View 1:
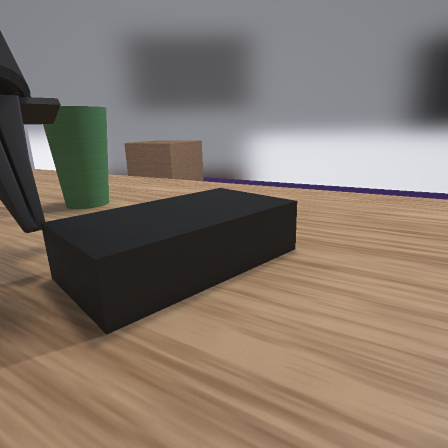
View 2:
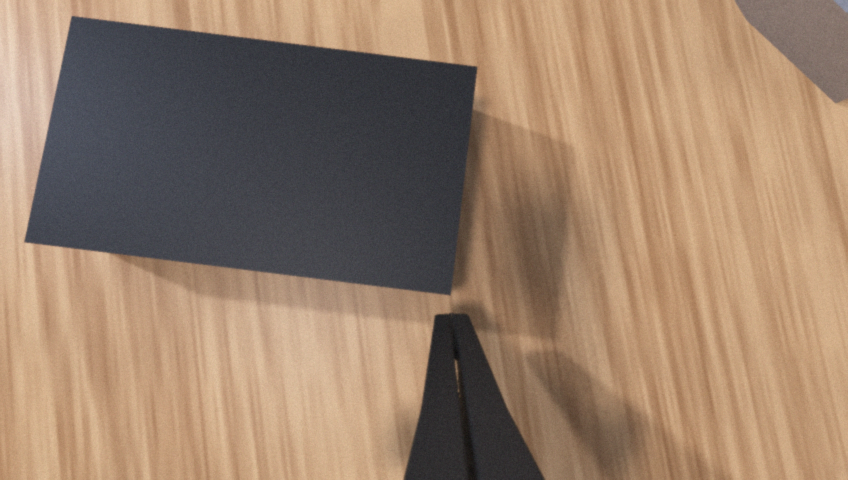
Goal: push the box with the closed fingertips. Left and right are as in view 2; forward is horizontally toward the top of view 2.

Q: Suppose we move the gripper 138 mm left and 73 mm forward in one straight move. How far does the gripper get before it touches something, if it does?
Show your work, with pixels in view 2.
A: Path of the gripper's tip: (451, 318) to (14, 84)
Height above the table: 27 mm to 27 mm
After 15 mm, a finger hits the box at (420, 290).
Answer: About 15 mm

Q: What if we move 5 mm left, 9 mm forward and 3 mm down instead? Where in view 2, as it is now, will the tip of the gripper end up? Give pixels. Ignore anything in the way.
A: (433, 289)
